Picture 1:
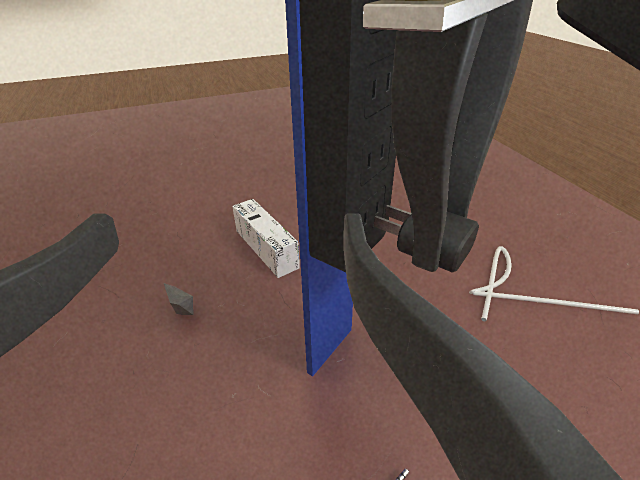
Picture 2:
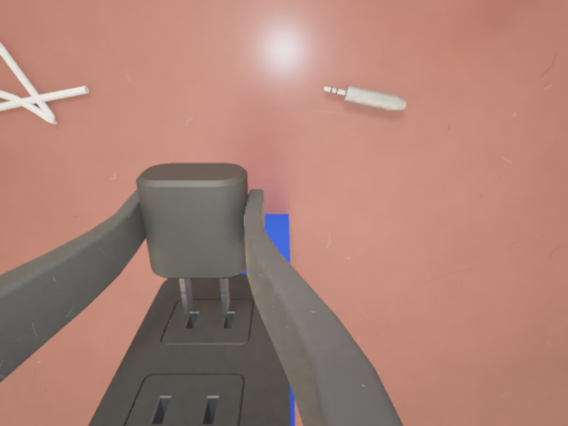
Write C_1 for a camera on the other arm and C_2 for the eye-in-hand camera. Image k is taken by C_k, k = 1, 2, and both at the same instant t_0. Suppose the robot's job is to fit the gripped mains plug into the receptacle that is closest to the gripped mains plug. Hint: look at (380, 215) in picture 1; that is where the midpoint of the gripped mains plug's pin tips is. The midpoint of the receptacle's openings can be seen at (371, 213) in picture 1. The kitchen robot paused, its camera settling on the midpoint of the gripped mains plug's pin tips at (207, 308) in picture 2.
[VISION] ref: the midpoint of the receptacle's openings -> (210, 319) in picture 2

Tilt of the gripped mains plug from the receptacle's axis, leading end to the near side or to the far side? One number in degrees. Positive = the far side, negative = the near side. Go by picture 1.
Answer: 0
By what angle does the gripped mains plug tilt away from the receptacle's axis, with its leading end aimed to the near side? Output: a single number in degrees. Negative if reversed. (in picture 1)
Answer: 0
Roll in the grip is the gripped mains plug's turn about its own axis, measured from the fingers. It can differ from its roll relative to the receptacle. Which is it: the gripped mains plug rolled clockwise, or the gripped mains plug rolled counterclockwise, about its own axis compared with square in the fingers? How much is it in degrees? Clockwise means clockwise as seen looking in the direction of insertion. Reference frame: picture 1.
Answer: 0 deg
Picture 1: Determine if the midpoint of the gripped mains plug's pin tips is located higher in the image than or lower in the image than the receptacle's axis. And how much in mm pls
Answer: 0 mm
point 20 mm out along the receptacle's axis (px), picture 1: (405, 225)
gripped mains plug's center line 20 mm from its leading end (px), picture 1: (414, 227)
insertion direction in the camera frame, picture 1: [-0.81, -0.35, 0.47]
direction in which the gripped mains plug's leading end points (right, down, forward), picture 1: [-0.81, -0.36, 0.47]
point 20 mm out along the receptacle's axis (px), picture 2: (205, 270)
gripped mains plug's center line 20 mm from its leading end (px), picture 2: (202, 257)
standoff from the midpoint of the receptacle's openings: 5 mm
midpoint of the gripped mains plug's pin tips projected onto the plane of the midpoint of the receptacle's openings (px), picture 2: (208, 320)
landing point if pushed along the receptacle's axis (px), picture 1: (372, 212)
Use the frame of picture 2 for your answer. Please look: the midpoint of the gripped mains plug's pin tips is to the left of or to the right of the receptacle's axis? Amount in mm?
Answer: 0 mm
